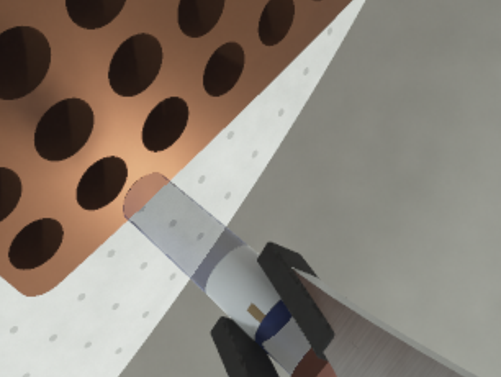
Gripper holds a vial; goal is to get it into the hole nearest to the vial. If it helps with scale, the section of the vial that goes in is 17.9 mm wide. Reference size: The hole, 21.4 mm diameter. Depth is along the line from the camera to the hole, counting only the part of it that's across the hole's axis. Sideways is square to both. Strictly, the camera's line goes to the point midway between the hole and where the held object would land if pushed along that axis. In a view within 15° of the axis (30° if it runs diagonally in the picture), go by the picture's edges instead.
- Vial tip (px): (143, 195)
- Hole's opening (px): (102, 183)
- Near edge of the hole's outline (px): (86, 170)
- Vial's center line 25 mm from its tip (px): (196, 241)
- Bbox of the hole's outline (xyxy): [76, 156, 127, 210]
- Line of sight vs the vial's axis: 54 deg
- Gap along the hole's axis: 18.1 mm
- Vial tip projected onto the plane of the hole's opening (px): (110, 167)
